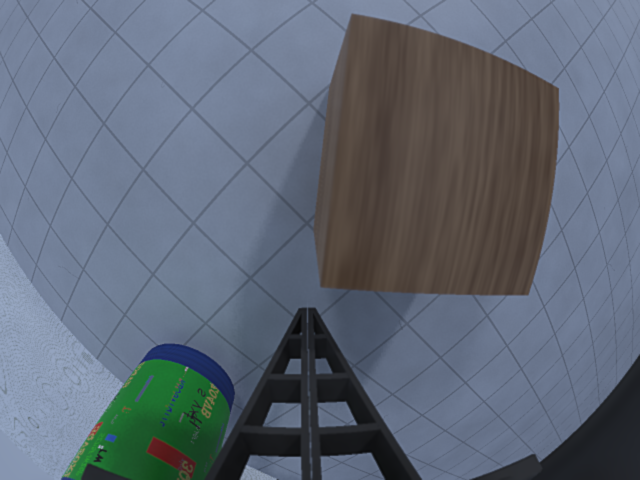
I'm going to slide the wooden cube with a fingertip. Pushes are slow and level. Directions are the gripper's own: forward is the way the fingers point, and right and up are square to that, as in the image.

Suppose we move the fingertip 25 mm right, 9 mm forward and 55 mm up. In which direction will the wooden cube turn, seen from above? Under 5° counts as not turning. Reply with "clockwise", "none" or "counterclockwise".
clockwise

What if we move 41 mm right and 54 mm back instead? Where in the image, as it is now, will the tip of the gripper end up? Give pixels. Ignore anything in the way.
(452, 420)
